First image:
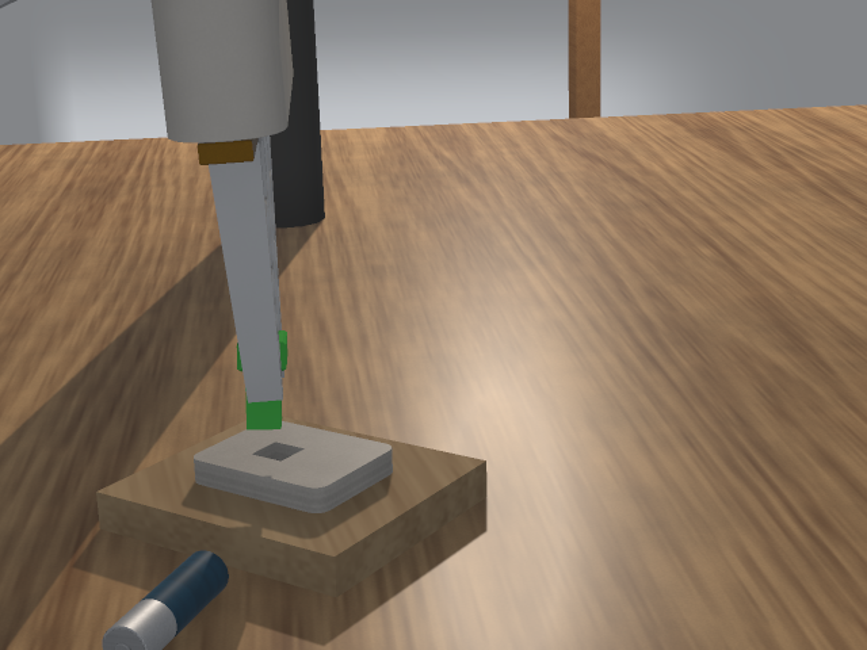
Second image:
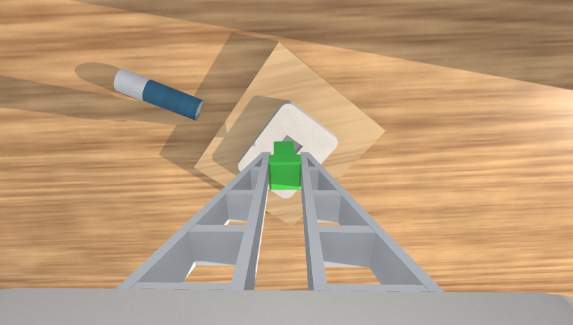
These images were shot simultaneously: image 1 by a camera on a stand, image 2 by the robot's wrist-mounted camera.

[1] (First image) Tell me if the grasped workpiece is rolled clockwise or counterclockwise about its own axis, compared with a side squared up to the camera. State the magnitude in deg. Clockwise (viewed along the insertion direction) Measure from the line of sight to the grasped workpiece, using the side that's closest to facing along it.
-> 2.6 degrees clockwise
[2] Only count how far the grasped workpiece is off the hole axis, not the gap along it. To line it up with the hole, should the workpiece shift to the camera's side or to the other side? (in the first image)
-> the other side
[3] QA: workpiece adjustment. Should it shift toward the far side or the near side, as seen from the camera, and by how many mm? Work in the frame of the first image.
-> Far side, 3.1 mm
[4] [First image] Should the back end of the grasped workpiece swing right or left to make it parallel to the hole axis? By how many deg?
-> 2.1 degrees left
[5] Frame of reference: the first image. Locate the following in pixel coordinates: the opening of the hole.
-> [278, 451]
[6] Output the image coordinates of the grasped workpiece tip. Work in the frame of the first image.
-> [264, 424]
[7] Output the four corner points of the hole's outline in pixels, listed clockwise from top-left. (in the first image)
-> [251, 454], [275, 441], [304, 448], [281, 461]
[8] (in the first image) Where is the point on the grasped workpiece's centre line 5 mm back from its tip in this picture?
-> [264, 409]
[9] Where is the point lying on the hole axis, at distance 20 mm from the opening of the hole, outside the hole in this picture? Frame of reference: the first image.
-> [274, 395]
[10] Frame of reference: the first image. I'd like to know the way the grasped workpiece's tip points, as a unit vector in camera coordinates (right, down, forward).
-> [0.00, 0.96, 0.27]
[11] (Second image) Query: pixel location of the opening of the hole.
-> [288, 148]
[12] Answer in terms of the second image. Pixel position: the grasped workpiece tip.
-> [283, 150]
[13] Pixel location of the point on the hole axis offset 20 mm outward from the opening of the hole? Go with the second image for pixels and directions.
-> [289, 162]
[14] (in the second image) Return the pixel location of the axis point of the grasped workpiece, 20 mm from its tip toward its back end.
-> [284, 166]
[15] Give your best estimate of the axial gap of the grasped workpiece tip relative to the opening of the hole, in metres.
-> 0.0113
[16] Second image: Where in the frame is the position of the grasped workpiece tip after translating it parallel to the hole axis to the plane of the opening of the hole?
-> [283, 142]
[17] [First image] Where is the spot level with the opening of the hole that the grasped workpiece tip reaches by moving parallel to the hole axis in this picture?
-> [266, 455]
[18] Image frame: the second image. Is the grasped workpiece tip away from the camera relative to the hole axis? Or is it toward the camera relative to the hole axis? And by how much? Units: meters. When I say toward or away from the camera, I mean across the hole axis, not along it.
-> 0.0038 m toward
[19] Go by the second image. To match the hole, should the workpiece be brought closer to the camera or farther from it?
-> Farther
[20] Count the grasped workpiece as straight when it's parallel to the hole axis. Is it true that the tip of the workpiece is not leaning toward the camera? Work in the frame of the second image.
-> No
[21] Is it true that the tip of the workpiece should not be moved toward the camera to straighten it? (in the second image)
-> Yes
